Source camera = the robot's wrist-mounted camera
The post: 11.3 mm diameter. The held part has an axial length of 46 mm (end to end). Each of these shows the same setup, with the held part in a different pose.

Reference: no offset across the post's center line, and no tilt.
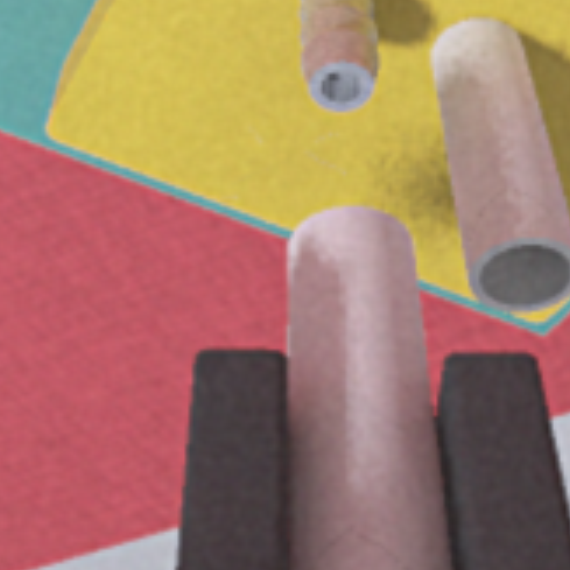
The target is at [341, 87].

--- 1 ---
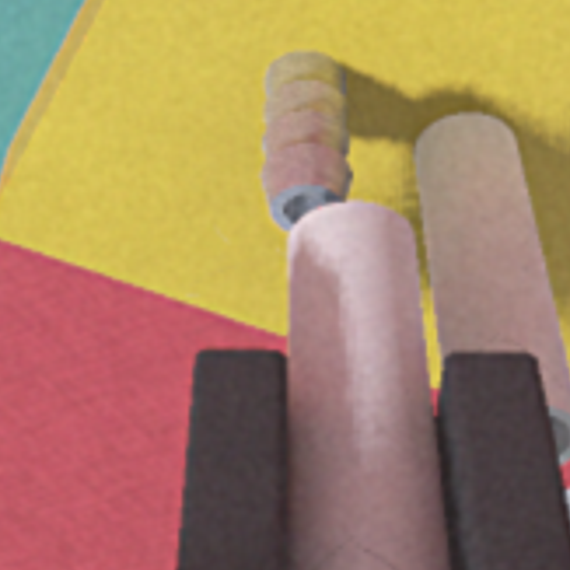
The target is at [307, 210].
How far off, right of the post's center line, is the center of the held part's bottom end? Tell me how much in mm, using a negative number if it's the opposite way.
5.0
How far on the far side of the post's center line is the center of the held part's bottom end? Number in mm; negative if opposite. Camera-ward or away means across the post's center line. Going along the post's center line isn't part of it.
-0.6
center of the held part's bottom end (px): [351, 241]

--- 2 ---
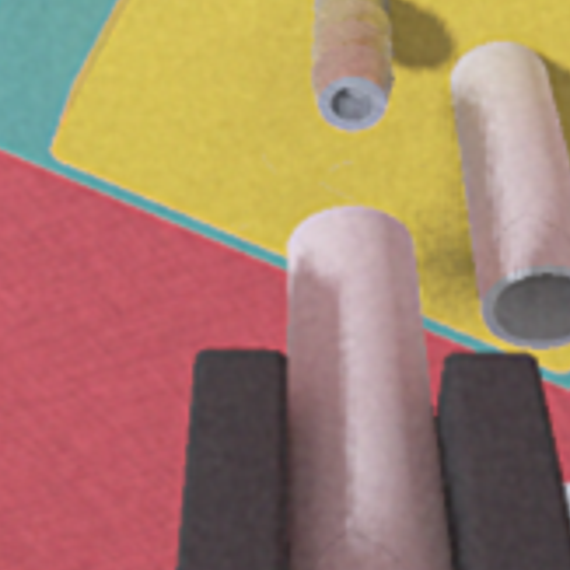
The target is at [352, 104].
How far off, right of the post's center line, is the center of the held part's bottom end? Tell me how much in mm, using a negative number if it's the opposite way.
-0.3
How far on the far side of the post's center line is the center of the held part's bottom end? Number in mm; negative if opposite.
3.9
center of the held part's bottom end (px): [350, 249]

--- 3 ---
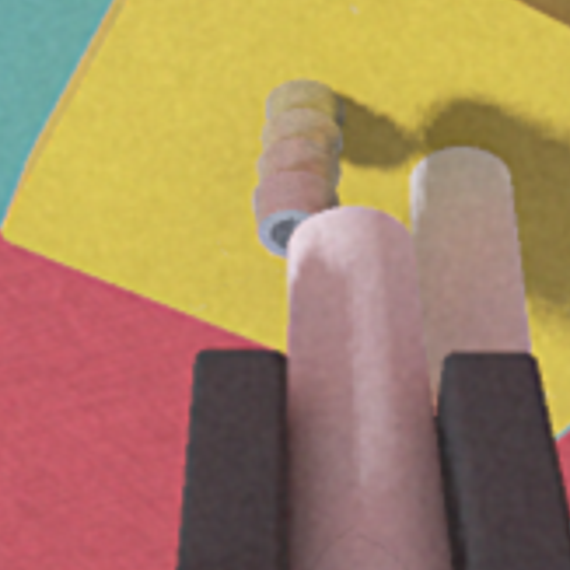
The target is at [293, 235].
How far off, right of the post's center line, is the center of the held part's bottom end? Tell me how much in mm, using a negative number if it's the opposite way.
6.9
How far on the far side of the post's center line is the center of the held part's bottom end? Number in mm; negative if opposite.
-5.9
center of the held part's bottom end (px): [350, 249]

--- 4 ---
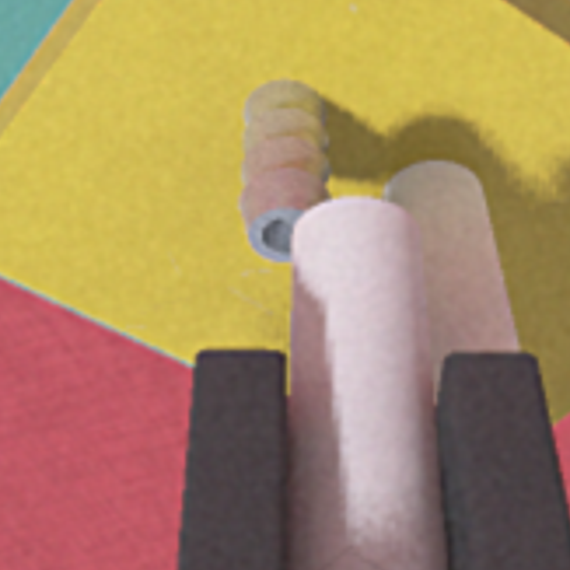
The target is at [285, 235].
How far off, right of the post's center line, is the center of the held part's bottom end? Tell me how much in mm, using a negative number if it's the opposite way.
8.1
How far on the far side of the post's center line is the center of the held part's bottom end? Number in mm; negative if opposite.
-2.5
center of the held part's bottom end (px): [356, 234]

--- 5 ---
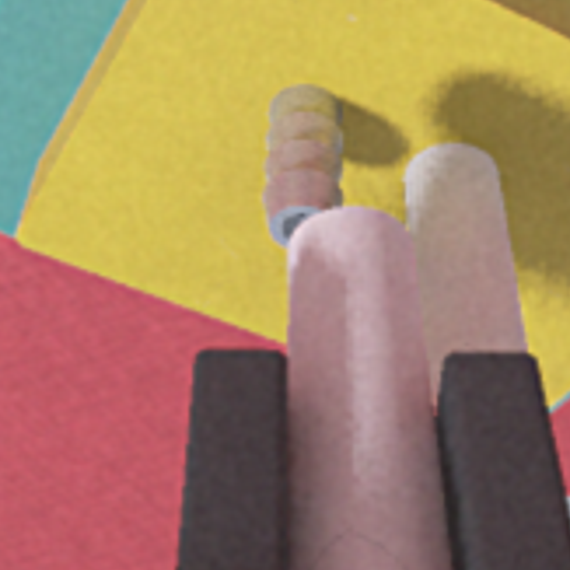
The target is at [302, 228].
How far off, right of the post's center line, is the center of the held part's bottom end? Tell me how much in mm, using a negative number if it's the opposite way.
6.0
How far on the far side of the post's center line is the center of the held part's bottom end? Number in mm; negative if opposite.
-12.7
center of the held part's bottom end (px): [350, 249]

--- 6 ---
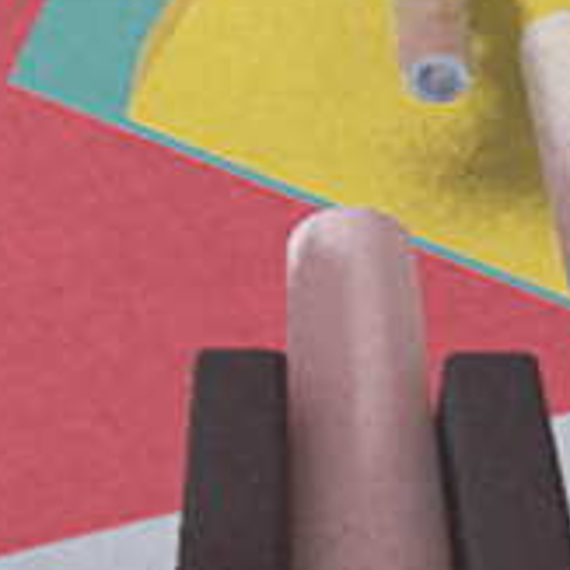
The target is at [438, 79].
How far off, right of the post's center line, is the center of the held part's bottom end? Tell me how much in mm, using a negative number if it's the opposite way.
-12.1
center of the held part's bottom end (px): [350, 249]

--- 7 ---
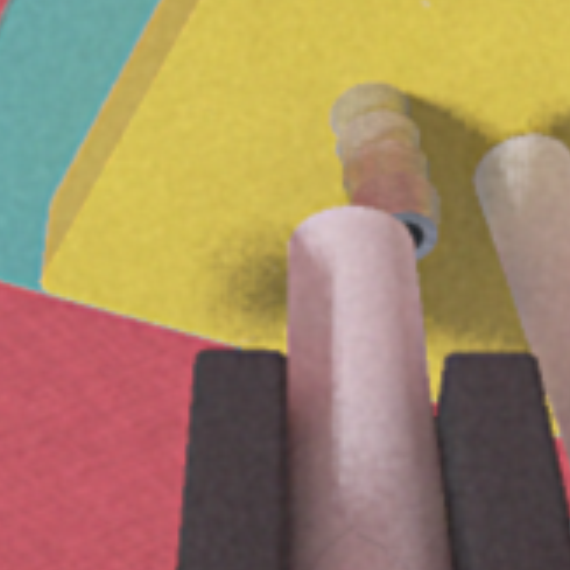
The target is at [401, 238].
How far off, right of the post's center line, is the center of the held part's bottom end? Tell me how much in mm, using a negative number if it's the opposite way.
-6.1
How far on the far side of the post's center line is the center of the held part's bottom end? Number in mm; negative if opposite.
-3.9
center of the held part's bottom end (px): [350, 249]
